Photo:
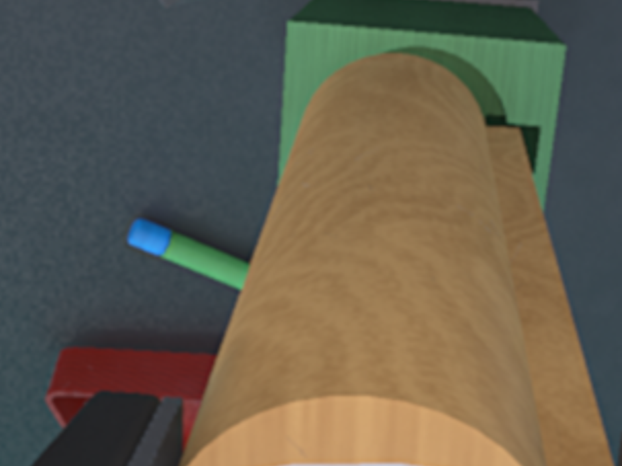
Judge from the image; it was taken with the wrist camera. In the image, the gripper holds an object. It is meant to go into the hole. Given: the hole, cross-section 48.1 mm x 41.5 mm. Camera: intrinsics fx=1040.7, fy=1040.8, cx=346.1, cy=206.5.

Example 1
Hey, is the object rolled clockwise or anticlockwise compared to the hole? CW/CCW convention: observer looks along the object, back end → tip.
Anticlockwise
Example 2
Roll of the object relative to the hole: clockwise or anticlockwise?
Anticlockwise
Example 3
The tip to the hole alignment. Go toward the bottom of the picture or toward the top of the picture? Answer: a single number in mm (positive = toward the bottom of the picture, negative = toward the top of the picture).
-0.5
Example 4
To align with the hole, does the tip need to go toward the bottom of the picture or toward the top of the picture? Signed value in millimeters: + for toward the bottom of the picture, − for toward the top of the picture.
-0.5
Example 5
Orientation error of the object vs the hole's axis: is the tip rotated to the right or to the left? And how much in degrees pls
0°
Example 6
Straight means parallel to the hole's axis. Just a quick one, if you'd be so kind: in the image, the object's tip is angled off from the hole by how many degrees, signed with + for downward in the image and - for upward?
-5°
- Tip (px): (392, 144)
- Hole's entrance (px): (415, 139)
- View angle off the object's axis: 19°
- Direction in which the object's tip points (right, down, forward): [0.07, -0.38, 0.92]
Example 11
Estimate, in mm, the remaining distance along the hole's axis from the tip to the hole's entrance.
Hard to tell when looking along the axis: roughly 0 to 10 mm. A side view would help.
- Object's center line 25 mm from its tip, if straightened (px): (388, 174)
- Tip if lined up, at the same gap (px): (415, 143)
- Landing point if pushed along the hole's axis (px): (393, 140)
